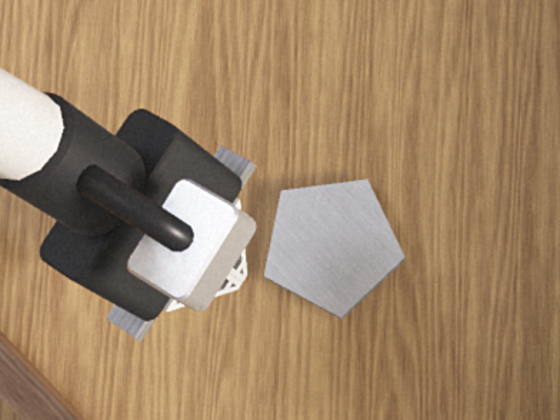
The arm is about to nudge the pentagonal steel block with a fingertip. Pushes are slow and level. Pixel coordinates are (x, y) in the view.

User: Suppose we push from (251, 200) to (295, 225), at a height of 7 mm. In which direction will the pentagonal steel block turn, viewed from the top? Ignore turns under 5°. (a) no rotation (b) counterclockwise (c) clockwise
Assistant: a
